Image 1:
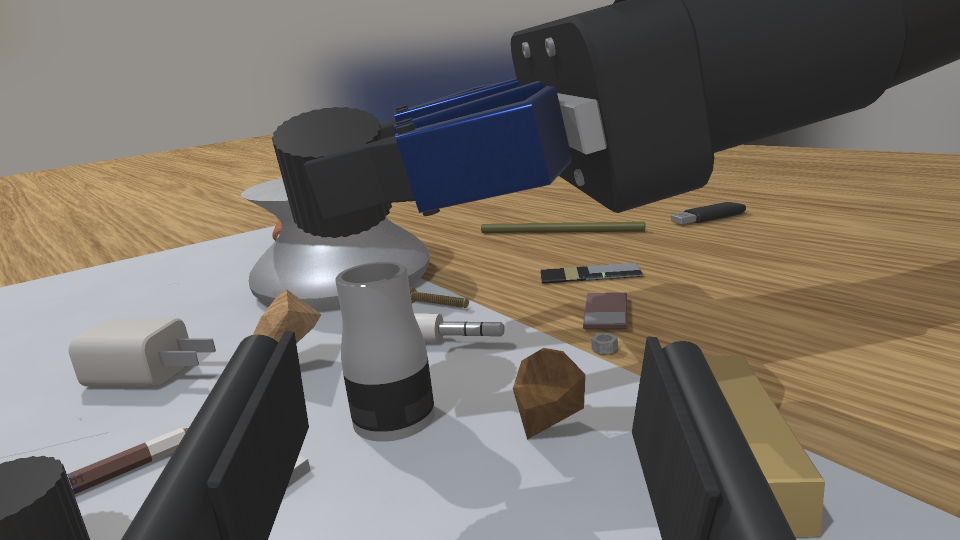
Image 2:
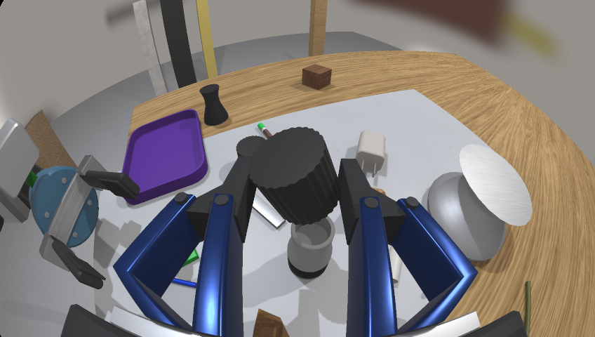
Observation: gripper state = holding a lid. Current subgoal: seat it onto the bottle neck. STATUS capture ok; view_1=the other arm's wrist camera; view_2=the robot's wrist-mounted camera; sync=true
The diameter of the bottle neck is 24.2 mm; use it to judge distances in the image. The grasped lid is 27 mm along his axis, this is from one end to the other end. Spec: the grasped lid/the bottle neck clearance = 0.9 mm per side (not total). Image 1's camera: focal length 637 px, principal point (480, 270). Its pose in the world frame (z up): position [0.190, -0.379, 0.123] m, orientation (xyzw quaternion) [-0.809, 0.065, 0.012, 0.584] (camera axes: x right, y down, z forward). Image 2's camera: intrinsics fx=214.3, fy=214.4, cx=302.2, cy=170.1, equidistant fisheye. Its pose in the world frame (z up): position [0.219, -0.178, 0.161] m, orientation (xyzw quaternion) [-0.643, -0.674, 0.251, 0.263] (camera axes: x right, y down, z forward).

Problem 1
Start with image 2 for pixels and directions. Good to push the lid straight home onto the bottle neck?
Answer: No. Swing the lid's tail end 21° right and 3° away from the camera, pivoting on its lower end. Move the lid 5 mm right and 5 mm towards the camera. Then slide it straight on.
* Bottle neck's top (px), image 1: (371, 272)
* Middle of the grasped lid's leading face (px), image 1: (342, 208)
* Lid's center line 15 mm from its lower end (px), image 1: (334, 167)
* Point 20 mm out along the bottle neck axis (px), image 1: (361, 215)
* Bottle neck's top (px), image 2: (313, 228)
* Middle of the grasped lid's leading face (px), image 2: (307, 194)
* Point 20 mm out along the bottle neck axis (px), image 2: (316, 209)
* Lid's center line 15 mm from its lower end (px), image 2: (296, 174)
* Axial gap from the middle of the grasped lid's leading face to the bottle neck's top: 24 mm
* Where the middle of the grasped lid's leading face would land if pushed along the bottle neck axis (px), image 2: (305, 220)
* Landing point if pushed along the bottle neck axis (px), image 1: (354, 278)

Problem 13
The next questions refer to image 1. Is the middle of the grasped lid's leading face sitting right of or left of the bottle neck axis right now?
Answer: Left

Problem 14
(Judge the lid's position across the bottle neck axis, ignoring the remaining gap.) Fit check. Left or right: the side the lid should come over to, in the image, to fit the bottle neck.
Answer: Right
